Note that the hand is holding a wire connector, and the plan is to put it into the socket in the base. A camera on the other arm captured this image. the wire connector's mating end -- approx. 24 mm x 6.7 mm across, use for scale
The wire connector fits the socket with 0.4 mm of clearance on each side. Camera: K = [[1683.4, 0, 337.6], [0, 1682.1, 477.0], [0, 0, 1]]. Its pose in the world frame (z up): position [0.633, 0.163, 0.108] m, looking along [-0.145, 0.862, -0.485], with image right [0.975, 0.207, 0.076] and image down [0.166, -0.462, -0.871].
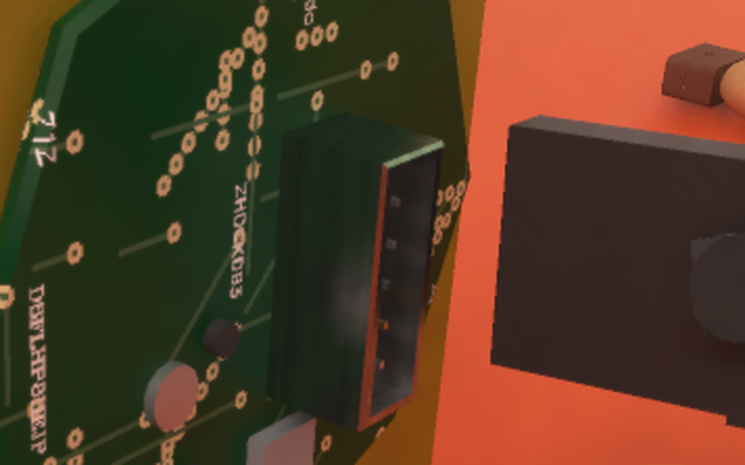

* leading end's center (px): (512, 240)
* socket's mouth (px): (402, 290)
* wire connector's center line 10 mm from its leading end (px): (606, 257)
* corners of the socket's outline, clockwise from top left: (392, 175), (437, 157), (411, 393), (369, 418)
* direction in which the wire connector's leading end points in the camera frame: [-0.86, -0.23, 0.46]
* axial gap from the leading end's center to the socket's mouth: 4.3 mm
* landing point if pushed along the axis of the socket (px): (475, 229)
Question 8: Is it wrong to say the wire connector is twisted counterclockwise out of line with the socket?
Yes
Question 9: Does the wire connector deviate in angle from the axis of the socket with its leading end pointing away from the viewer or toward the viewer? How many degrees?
2° toward
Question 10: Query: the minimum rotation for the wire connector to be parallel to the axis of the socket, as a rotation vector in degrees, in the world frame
[2, 5, -5]
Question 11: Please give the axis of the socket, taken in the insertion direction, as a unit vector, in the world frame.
[-0.92, 0.40, 0.00]
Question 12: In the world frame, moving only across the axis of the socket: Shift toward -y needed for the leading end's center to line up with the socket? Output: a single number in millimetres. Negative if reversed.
11.7
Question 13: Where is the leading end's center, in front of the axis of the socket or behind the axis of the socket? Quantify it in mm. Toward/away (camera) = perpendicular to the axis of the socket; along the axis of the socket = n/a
10.5 mm behind
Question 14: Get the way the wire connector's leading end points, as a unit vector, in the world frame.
[-0.94, 0.32, -0.09]
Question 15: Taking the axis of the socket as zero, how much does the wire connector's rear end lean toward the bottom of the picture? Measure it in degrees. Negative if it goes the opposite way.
-6
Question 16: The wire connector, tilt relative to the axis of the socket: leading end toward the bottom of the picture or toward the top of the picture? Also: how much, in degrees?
6° down
